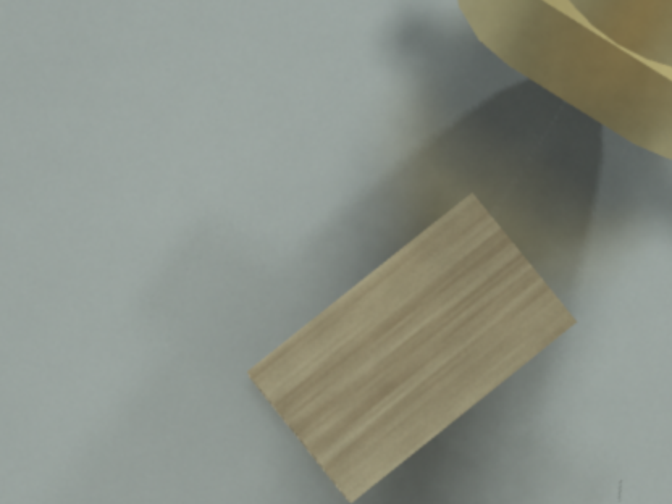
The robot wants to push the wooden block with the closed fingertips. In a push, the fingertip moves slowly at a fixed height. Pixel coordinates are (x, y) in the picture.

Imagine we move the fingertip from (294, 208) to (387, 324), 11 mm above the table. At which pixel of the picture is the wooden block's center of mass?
(408, 350)

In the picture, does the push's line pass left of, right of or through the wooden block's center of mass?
Through it

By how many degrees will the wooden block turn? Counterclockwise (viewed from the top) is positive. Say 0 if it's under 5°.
0
